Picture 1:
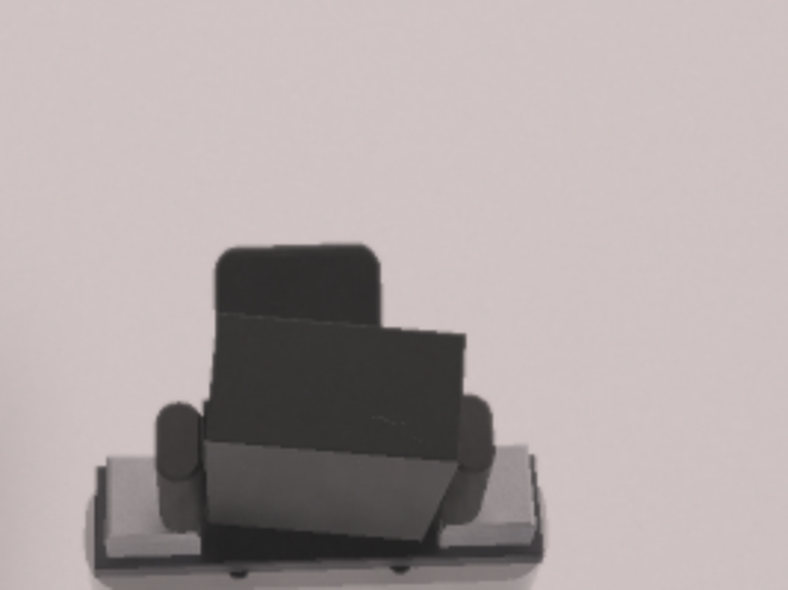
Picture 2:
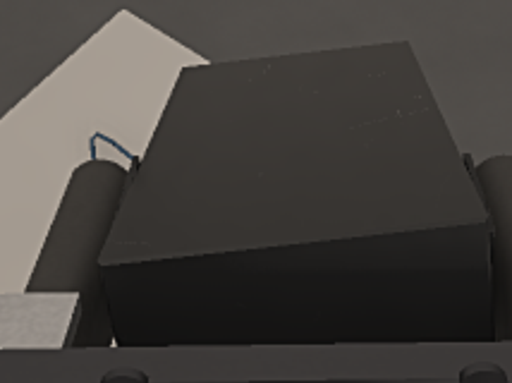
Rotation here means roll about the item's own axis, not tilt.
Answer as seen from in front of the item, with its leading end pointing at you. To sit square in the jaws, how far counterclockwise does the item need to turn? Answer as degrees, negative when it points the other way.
6
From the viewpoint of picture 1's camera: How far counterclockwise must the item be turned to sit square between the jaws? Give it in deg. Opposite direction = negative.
6
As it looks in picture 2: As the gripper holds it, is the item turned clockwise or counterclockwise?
Counterclockwise
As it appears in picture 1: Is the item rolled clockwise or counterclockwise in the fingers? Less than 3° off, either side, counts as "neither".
Clockwise
